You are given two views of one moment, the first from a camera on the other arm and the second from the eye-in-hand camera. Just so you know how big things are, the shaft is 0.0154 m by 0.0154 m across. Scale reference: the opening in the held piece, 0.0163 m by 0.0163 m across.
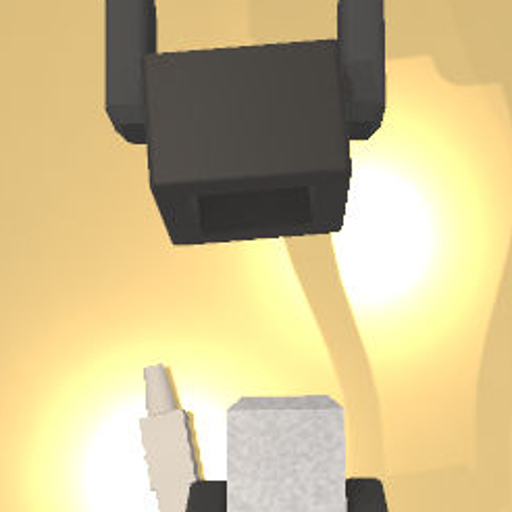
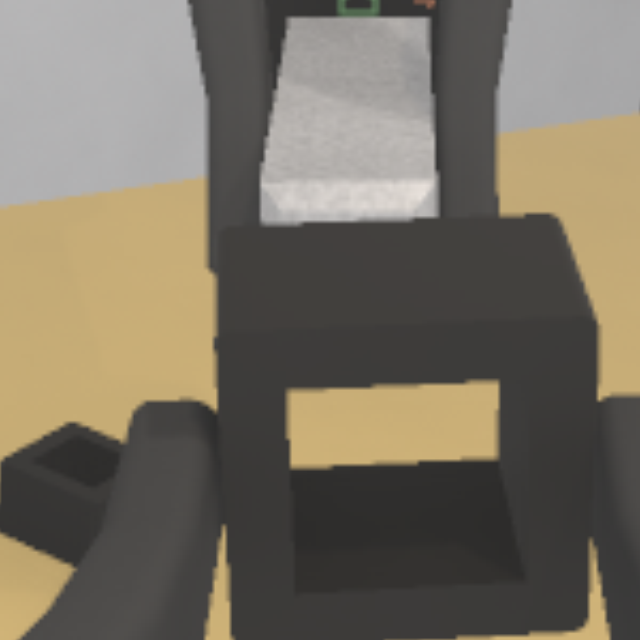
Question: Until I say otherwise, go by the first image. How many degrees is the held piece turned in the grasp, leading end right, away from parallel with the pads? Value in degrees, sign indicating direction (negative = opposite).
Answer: 4
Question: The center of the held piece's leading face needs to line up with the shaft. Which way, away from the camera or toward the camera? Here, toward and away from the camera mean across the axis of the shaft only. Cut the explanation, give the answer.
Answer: Away
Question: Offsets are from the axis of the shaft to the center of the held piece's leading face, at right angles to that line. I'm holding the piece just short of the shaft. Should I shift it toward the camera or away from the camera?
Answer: I should shift it away from the camera.
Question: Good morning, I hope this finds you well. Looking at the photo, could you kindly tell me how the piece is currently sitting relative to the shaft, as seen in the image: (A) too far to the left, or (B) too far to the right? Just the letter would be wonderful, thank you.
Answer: A
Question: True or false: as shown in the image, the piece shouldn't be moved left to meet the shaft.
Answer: True
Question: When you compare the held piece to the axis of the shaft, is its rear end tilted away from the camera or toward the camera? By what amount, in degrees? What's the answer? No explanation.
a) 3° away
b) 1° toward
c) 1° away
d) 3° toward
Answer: a
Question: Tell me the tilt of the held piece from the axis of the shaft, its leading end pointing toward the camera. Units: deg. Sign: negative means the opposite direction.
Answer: 3
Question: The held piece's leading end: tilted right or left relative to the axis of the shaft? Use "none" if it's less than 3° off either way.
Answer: Right
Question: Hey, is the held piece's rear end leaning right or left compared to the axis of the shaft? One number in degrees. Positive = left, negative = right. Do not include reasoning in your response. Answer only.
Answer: 4
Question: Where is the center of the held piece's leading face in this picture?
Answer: [254, 211]
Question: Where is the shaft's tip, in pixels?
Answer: [285, 399]
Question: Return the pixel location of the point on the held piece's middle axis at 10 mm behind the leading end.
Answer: [248, 141]
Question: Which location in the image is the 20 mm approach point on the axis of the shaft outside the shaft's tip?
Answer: [283, 255]
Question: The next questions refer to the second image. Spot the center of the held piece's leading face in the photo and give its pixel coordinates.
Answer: [392, 371]
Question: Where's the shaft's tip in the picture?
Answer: [349, 272]
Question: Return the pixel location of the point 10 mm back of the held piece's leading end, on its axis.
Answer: [402, 437]
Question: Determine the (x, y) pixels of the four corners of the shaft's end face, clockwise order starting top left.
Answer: [282, 212], [414, 210], [415, 330], [287, 331]
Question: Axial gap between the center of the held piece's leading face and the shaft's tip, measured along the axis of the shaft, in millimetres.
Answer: 26 mm
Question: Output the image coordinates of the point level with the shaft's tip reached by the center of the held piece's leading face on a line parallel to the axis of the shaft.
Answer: [392, 244]
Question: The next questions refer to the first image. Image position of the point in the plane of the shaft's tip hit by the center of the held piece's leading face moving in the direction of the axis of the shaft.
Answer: [256, 398]
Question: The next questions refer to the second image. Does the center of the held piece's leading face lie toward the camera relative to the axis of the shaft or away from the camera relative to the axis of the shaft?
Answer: Toward
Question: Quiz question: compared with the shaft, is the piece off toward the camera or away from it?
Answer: Toward it
